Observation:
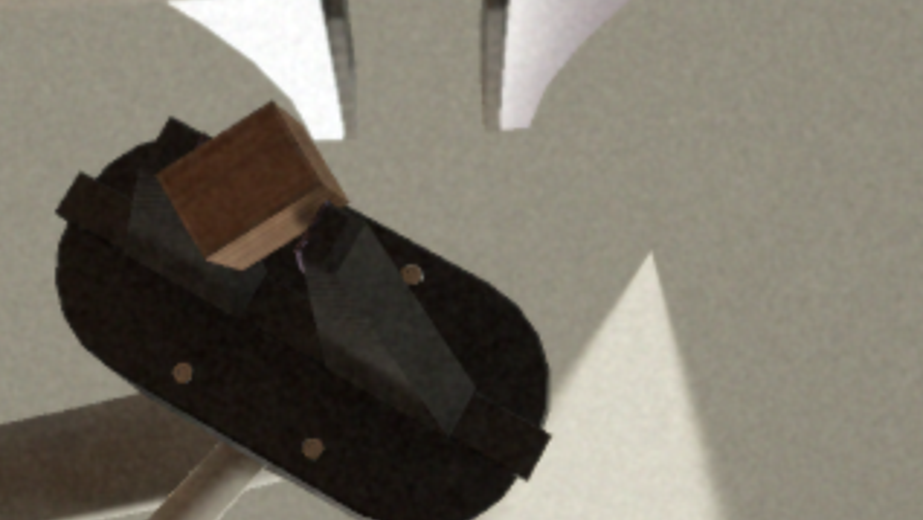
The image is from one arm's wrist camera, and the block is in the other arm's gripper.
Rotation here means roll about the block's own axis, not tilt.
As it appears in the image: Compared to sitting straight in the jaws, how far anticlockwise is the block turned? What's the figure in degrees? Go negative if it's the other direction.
-30
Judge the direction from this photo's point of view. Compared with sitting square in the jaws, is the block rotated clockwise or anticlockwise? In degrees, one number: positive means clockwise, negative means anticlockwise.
30
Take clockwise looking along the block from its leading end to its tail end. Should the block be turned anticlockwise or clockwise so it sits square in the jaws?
Anticlockwise
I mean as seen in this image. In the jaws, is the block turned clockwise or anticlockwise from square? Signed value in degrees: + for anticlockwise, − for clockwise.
-30
